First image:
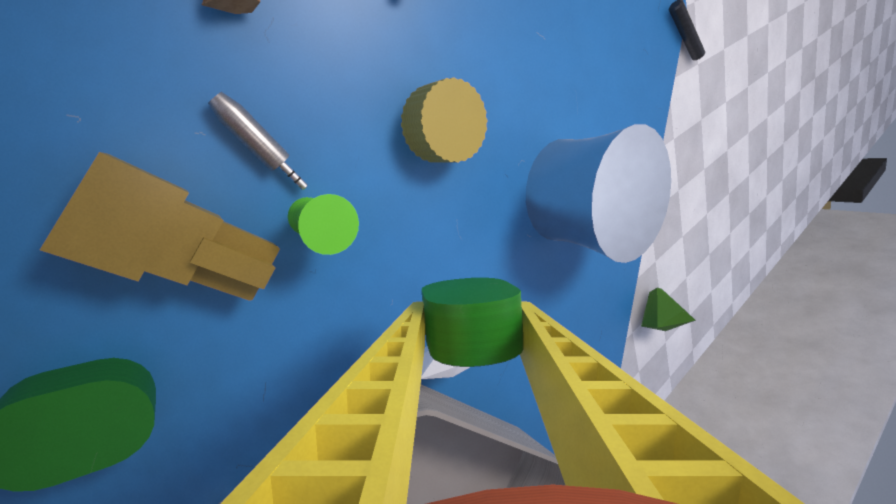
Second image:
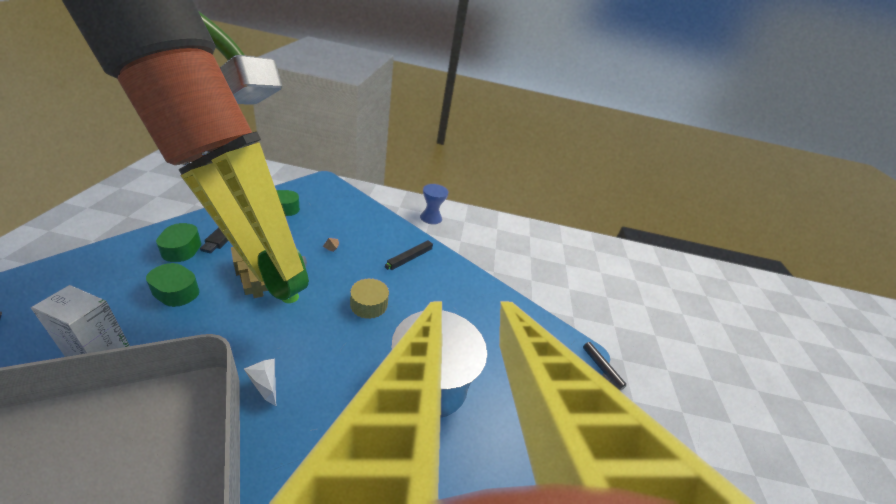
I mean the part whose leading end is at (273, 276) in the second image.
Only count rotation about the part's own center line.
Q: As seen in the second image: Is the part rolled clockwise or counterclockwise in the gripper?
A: clockwise

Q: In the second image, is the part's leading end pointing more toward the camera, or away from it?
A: toward
